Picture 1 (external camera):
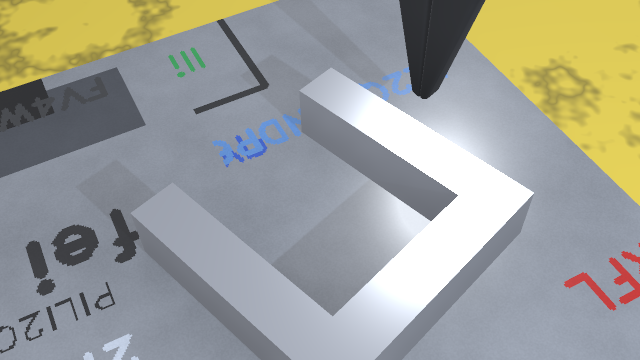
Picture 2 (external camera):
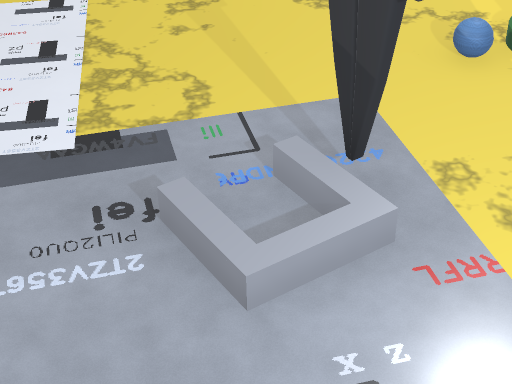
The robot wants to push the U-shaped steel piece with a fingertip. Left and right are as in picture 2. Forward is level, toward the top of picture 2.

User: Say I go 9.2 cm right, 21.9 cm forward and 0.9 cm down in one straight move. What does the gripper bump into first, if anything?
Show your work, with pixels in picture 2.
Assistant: Path of the gripper's tip: (354, 158) to (432, 32)
Height above the table: 1.6 cm to 0.8 cm
Nothing is in the way.
Answer: Nothing
